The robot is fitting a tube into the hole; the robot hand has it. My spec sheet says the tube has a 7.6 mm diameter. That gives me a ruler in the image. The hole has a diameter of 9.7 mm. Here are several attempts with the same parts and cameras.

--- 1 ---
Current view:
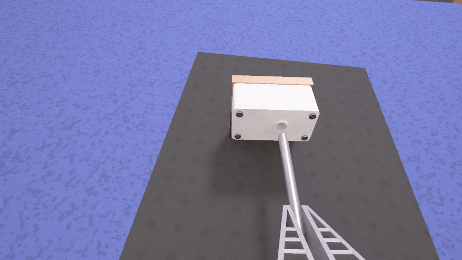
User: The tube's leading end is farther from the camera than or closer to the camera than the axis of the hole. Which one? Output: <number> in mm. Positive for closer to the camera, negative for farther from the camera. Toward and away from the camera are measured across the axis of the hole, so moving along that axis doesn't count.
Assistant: 0.0
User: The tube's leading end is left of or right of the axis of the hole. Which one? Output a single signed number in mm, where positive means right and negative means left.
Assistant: 0.0
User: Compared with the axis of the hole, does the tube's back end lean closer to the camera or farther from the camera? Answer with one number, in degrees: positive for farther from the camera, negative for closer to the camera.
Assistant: 0
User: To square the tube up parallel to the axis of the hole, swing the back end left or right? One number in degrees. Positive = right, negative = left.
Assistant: 0

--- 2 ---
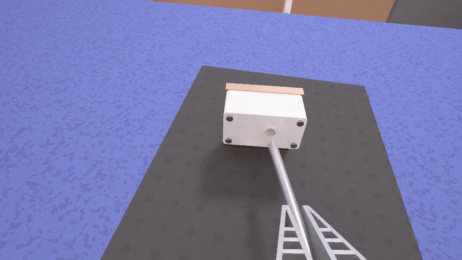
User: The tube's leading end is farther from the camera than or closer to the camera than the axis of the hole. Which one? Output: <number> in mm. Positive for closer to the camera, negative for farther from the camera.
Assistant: -2.4
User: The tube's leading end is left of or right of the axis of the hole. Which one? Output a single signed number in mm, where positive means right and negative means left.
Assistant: 1.3
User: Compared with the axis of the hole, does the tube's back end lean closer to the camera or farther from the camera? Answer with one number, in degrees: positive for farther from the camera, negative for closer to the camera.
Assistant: -3
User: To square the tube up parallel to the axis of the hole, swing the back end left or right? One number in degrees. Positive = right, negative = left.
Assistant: -10

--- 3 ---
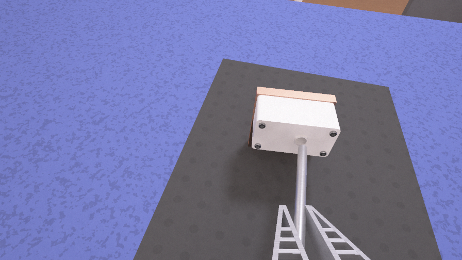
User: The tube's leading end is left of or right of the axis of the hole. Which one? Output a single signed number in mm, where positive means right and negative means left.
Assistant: 0.7
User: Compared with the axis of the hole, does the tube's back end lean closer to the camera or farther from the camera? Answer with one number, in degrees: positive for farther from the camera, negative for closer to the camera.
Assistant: -12
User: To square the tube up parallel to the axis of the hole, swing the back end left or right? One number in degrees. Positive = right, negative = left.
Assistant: 5

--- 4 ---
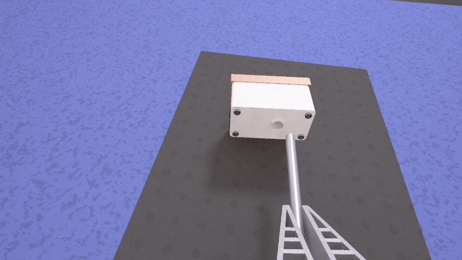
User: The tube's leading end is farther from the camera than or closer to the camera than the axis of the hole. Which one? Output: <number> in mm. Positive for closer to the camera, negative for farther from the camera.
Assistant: 0.9
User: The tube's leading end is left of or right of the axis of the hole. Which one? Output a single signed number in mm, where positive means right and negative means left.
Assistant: 9.0
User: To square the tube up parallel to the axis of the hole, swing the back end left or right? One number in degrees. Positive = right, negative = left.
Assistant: 3

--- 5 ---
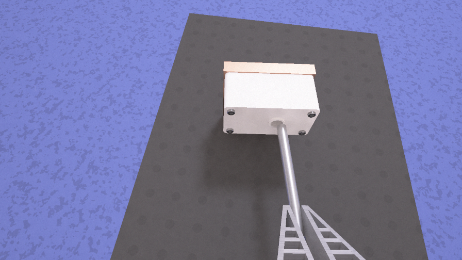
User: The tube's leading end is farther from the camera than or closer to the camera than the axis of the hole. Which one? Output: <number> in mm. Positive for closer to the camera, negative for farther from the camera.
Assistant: -2.5
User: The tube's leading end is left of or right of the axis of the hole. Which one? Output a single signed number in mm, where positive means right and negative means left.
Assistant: 3.4
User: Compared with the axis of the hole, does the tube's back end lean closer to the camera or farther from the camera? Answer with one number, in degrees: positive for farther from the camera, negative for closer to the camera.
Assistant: 1
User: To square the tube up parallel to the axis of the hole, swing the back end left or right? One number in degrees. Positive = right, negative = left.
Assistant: -3

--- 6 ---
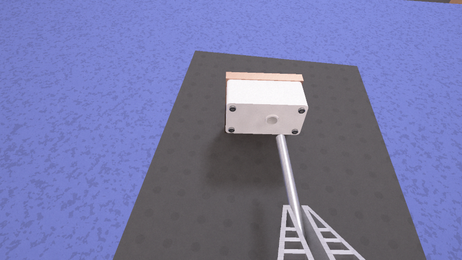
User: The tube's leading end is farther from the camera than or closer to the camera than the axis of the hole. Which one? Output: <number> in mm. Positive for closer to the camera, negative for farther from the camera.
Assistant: 2.7
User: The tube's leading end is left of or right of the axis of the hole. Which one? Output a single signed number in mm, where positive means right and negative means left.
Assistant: 4.8
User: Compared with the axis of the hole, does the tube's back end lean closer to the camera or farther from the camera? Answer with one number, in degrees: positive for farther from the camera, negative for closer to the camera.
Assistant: -1
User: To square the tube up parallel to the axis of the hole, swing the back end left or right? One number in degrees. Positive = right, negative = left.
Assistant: -2

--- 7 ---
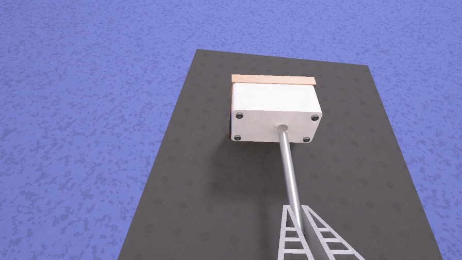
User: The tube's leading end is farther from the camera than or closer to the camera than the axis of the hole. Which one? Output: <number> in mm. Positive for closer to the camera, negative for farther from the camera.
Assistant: -2.6
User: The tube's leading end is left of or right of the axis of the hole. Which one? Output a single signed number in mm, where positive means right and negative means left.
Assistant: -0.3
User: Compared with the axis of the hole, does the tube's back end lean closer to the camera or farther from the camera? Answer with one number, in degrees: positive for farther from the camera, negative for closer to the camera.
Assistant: 1
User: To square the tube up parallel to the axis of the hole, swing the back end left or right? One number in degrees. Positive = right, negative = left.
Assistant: 0
